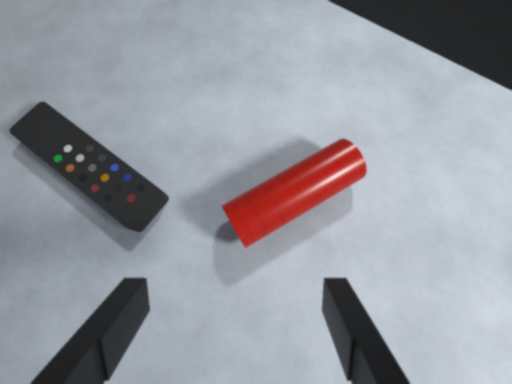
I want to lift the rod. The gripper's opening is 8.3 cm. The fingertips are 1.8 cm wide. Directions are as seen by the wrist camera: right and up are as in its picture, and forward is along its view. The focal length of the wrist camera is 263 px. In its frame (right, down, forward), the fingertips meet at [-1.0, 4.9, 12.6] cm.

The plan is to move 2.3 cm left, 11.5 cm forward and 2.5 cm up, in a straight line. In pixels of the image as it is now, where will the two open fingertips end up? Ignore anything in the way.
[174, 218] and [265, 218]

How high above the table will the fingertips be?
0.0 cm

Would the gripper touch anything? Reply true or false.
true

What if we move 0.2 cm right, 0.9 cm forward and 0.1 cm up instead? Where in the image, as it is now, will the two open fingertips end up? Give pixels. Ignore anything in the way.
[160, 286] and [322, 286]

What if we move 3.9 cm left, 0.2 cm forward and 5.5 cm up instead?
[70, 179] and [240, 179]
